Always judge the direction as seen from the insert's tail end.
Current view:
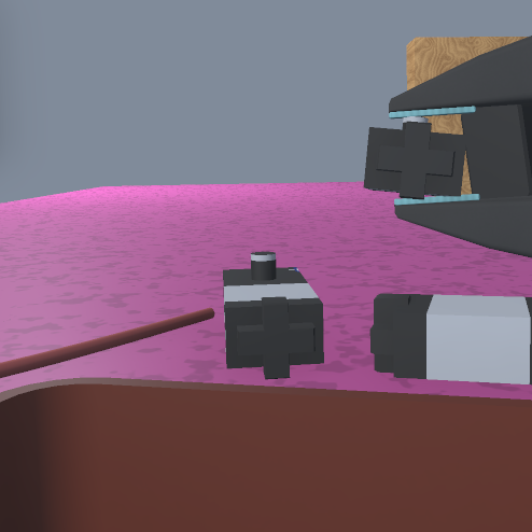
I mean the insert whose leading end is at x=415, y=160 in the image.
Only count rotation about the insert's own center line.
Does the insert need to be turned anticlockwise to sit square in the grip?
no
